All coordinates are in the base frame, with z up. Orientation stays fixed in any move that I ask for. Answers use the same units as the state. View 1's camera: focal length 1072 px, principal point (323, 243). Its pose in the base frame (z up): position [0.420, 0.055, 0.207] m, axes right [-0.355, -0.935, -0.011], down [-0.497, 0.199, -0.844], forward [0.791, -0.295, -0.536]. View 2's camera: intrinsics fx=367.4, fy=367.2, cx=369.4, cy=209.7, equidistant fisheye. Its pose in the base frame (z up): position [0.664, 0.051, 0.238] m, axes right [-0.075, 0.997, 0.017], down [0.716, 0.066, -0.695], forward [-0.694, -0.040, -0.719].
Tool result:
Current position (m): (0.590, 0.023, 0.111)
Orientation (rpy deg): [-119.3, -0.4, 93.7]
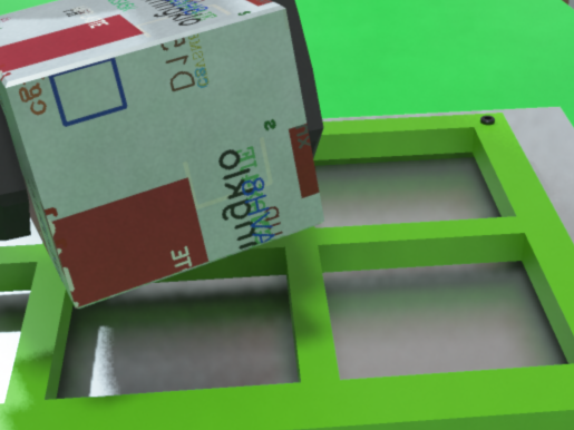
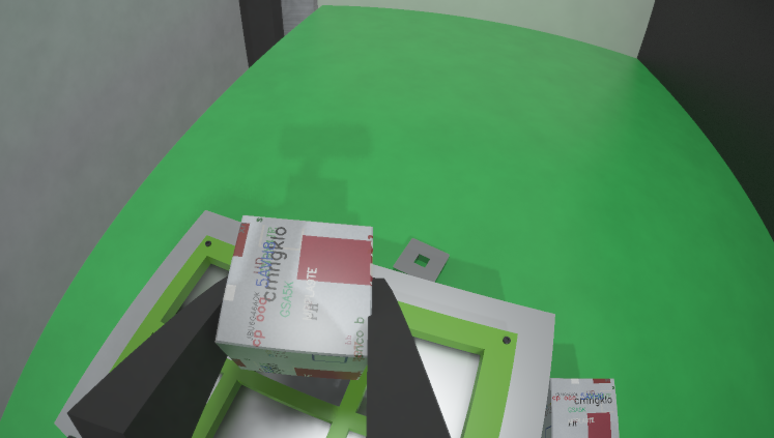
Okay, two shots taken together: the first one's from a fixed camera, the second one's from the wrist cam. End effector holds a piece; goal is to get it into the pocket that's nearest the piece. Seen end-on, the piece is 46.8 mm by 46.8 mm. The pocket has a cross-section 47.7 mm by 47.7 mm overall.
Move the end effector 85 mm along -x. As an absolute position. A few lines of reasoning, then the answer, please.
Now at (0.590, 0.023, 0.111)
Move by (-0.085, 0.000, 0.000)
x: 0.590 - 0.085 = 0.505
y: 0.023 + 0.000 = 0.023
z: 0.111 + 0.000 = 0.111
So: (0.505, 0.023, 0.111)
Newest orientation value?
[-119.3, -0.4, 93.7]
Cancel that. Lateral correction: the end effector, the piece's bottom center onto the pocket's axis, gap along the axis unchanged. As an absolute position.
(0.590, 0.023, 0.111)
